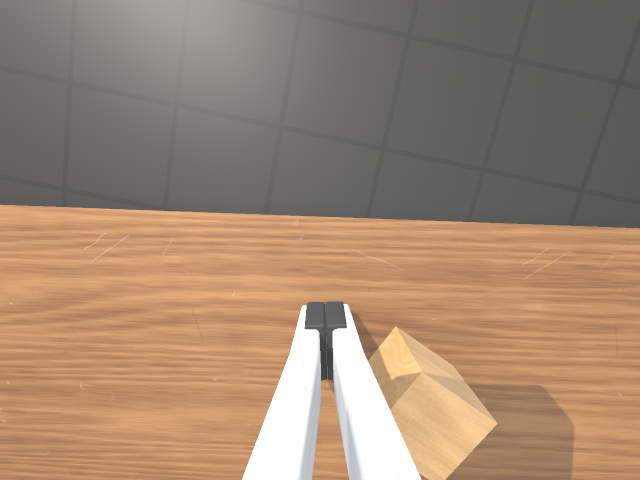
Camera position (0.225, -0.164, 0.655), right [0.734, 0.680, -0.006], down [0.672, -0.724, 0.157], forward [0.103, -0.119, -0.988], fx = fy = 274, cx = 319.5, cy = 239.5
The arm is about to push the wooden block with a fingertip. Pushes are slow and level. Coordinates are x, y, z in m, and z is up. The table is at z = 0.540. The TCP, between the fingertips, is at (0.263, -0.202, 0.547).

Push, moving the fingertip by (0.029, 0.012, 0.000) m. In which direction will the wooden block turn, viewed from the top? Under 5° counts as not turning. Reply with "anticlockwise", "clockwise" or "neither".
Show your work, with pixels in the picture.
The push goes from (325, 326) to (395, 352).
In the picture, it goes mostly right.
The center of mass is at (415, 397). Projected to the push's height, it's at (408, 382).
The push's line passes above the center of mass.
Pushing right, above the center of mass, turns it clockwise.
Answer: clockwise
